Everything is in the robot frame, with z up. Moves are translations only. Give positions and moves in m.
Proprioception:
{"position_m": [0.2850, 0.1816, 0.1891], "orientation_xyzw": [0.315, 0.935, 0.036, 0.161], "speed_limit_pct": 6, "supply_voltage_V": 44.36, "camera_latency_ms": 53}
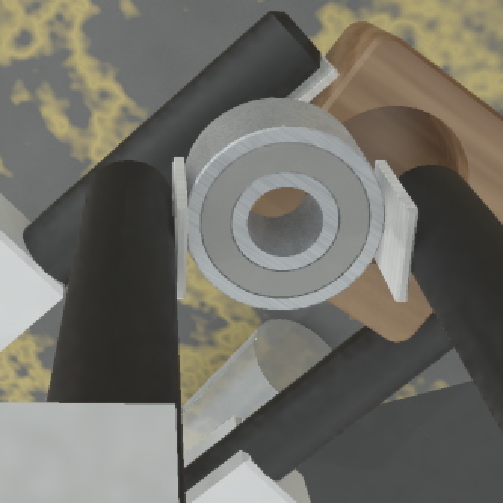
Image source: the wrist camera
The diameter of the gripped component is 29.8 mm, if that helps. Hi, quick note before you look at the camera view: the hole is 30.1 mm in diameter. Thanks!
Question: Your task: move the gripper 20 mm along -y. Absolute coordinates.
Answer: [0.2850, 0.1616, 0.1891]
